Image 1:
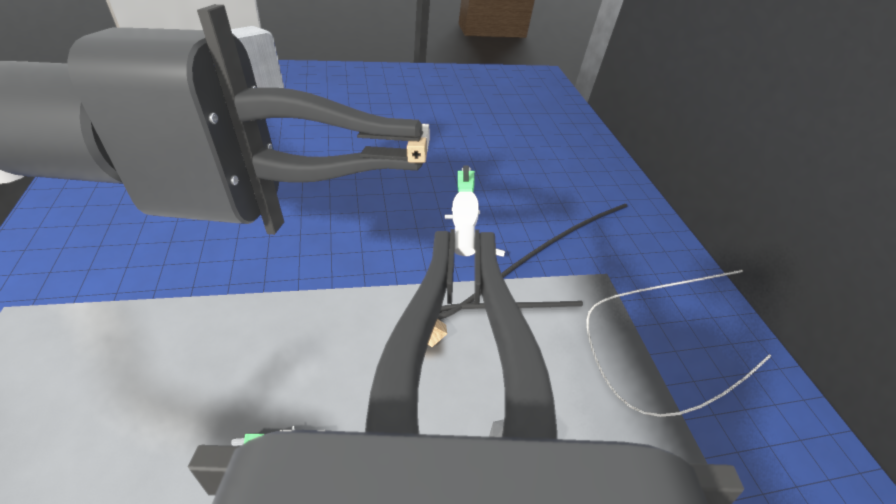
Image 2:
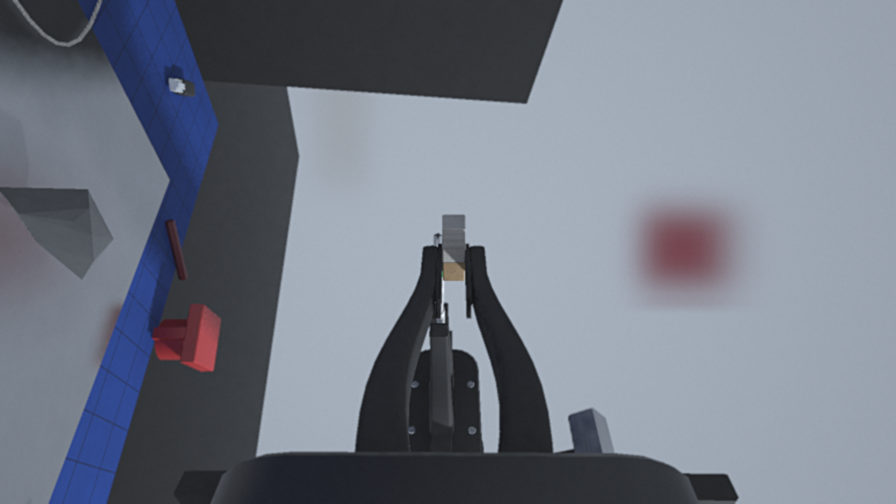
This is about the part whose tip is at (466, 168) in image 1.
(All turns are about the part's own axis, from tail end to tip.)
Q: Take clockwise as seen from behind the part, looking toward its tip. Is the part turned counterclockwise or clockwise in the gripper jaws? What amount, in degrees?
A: Counterclockwise, 1.0°
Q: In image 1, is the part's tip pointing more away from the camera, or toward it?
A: Away
